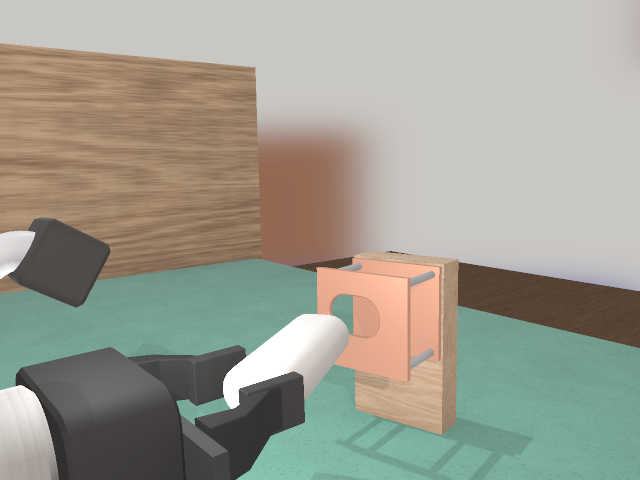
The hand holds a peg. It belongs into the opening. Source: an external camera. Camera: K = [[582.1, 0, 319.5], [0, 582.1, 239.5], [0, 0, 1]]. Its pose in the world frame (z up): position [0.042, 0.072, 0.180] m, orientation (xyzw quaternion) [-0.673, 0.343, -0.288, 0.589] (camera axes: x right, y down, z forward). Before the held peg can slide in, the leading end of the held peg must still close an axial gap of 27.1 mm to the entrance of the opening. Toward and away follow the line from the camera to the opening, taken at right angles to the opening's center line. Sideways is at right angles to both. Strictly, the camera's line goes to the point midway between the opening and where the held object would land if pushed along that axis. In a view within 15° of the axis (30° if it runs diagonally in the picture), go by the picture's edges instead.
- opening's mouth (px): (353,316)
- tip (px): (319,334)
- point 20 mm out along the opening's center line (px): (335,323)
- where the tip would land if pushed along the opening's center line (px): (343,324)
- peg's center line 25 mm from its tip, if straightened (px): (293,345)
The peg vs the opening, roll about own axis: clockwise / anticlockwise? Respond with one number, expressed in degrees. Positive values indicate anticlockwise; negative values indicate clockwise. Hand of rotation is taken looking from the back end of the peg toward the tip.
0
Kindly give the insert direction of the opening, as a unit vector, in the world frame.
[1.00, 0.00, 0.00]
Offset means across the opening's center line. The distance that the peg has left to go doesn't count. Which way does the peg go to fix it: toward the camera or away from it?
Toward the camera, 9 mm.
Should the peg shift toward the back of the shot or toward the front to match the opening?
Toward the front
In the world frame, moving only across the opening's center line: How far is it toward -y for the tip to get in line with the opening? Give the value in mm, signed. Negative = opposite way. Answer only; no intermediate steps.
7
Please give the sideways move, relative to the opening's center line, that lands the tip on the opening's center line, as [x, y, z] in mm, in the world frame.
[0.0, -7.3, 6.6]
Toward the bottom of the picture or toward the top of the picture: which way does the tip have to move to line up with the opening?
up
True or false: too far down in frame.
True
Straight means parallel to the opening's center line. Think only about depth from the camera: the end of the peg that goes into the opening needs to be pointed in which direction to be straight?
Toward the camera
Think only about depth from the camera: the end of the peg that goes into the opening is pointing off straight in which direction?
Away from the camera
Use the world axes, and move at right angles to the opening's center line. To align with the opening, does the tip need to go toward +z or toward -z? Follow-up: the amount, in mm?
7 mm +z
